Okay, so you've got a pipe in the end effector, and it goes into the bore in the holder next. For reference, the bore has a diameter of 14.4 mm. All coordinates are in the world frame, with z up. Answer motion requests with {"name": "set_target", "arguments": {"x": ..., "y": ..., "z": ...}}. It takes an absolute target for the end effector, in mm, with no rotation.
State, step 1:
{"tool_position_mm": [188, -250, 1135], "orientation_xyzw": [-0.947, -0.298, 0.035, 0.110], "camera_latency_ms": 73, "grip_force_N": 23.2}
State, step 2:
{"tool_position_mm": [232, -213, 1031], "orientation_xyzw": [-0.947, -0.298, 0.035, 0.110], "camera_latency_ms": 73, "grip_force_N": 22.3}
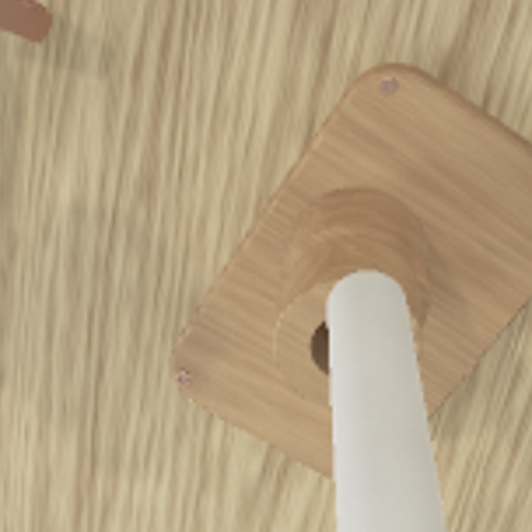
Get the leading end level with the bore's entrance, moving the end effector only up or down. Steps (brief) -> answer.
Now at [232, -213, 1031]
Move by [0, 0, -14]
x: 232 + 0 = 232
y: -213 + 0 = -213
z: 1031 - 14 = 1017
=> {"name": "set_target", "arguments": {"x": 232, "y": -213, "z": 1017}}

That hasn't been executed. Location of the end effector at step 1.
[188, -250, 1135]

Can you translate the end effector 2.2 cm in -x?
{"name": "set_target", "arguments": {"x": 210, "y": -213, "z": 1031}}
